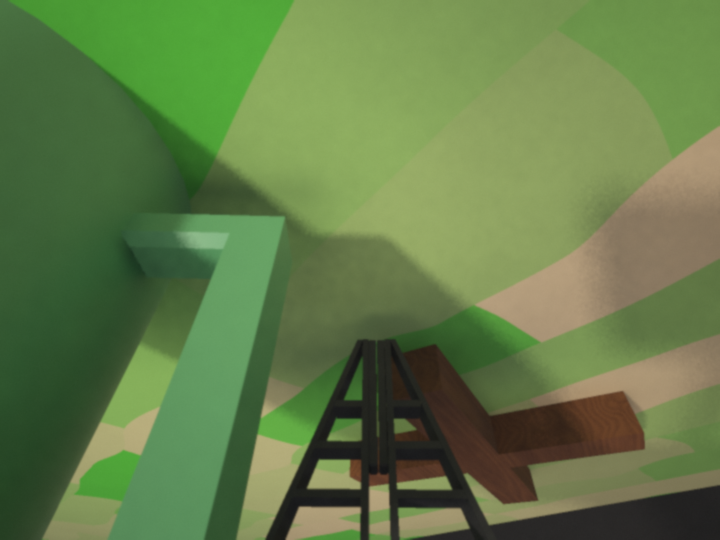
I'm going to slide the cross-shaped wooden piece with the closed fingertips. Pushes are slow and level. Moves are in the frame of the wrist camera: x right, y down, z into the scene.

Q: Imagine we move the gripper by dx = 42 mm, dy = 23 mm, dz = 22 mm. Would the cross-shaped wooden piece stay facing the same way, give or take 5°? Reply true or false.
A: false

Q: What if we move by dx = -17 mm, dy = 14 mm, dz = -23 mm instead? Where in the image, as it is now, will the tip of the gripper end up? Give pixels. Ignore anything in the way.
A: (308, 424)

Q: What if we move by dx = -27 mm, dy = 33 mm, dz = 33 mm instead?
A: (304, 412)
